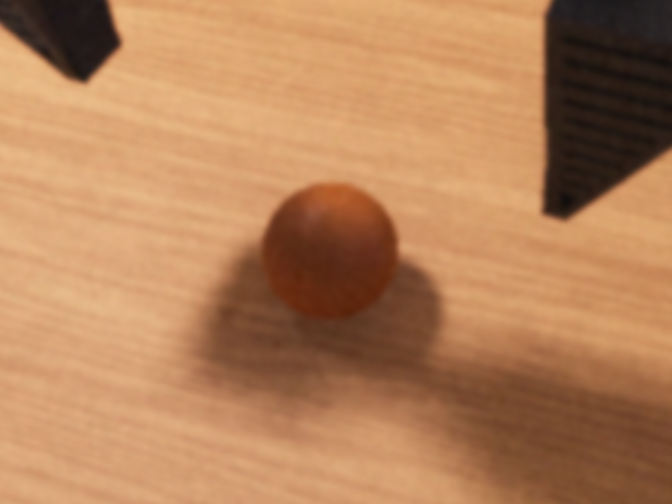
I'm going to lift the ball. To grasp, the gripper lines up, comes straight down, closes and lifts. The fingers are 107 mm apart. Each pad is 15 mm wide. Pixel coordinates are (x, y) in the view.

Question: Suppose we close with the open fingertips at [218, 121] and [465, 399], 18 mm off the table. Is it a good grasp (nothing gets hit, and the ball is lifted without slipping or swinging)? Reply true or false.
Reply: true
